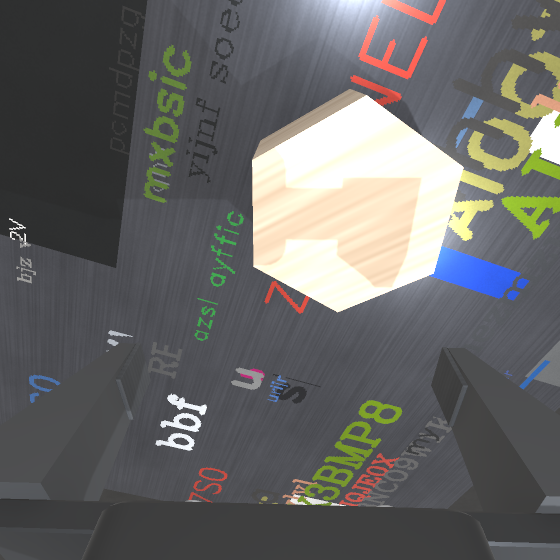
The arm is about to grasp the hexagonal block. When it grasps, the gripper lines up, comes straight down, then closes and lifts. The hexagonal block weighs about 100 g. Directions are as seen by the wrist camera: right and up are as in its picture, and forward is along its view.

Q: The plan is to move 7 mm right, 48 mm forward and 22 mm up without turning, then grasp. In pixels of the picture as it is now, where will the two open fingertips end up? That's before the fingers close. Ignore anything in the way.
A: (200, 290) and (406, 292)

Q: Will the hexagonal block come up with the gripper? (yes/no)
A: no

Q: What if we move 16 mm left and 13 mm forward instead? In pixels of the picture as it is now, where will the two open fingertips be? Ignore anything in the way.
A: (115, 353) and (374, 357)

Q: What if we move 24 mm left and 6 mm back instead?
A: (61, 366) and (365, 371)

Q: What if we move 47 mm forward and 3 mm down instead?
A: (184, 345) and (391, 348)

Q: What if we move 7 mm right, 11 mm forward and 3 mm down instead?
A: (176, 363) and (440, 368)

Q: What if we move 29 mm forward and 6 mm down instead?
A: (172, 359) and (405, 363)

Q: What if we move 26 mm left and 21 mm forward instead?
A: (99, 349) and (343, 353)

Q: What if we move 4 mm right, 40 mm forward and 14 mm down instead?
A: (188, 372) and (404, 375)

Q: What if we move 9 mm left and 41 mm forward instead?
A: (159, 340) and (373, 343)
